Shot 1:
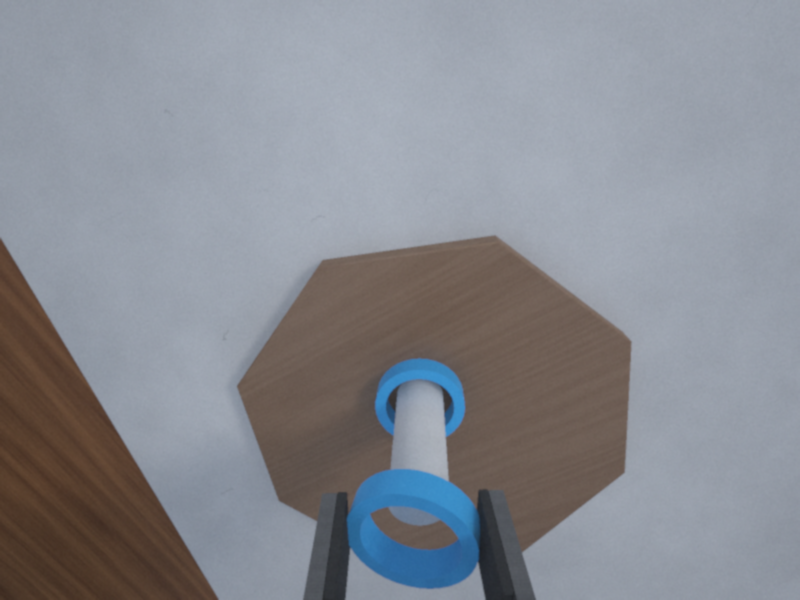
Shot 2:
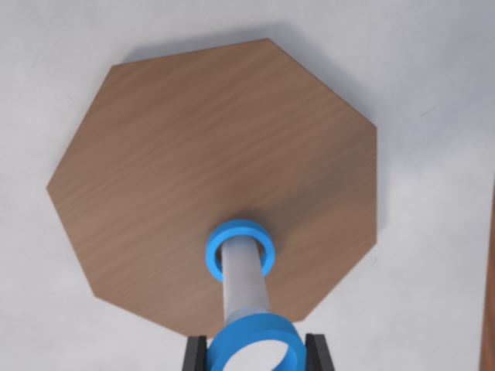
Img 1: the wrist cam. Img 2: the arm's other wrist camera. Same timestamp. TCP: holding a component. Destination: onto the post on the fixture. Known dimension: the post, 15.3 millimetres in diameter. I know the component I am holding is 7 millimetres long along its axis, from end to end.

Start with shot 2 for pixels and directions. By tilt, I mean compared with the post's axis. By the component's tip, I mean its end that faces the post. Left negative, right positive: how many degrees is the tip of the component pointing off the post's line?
-9°
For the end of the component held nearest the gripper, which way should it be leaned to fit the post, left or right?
left
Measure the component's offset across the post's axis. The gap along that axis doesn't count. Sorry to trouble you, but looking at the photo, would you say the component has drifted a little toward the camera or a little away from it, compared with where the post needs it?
away
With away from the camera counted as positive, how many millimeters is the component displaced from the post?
3.6 mm
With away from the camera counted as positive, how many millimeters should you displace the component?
-3.6 mm
